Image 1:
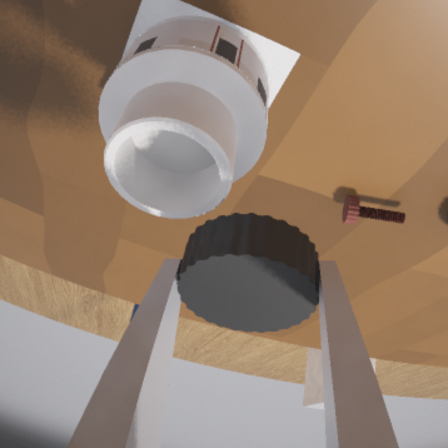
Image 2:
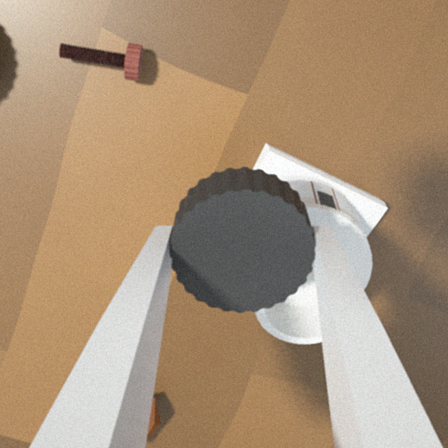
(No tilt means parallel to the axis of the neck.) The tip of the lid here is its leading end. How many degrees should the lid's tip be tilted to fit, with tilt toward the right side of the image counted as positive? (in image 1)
-3°

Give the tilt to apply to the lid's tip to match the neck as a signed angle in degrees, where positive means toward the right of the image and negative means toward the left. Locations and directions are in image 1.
-3°

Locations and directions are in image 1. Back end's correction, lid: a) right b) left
a

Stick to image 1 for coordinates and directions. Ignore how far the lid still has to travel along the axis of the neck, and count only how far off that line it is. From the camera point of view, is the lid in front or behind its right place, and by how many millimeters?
Behind, 28.7 mm

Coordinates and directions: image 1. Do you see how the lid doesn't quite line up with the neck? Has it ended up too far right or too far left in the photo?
It's ended up too far right.
